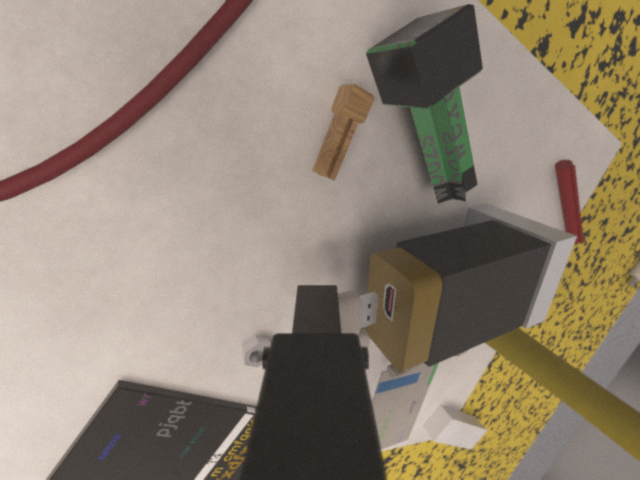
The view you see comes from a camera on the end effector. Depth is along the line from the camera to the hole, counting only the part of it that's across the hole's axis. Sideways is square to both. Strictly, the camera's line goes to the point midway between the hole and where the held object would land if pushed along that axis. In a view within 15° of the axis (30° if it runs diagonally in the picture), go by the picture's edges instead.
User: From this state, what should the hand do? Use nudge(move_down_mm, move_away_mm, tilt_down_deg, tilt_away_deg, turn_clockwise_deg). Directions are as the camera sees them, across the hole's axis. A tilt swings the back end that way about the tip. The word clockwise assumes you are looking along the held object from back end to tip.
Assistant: nudge(-0.2, 0.2, 0, 0, 0)

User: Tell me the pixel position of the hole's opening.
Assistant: [389, 300]

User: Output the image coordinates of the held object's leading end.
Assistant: [374, 306]

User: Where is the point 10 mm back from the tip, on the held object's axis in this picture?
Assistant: [353, 312]

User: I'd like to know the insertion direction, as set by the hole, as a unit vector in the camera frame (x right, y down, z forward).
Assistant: [0.91, -0.18, 0.38]

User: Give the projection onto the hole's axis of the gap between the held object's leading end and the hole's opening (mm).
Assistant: 7.3

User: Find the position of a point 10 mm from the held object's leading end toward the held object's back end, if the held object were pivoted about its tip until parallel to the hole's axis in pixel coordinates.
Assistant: [353, 312]

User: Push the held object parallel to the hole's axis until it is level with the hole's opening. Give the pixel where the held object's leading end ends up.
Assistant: [389, 301]
